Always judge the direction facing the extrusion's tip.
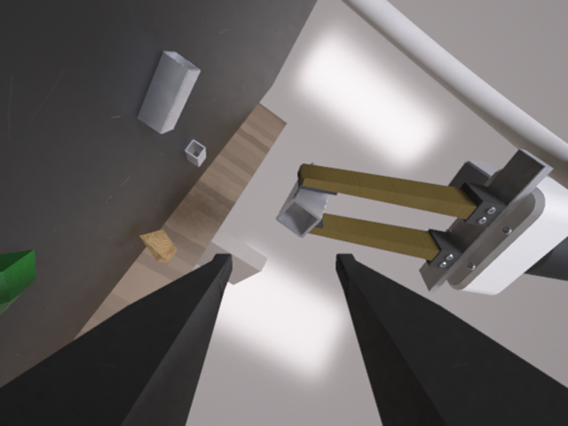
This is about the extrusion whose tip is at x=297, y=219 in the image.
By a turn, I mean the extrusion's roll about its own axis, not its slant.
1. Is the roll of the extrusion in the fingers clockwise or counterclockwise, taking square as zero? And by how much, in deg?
clockwise, 20°

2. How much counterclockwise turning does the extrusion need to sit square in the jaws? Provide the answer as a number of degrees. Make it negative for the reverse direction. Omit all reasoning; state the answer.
20
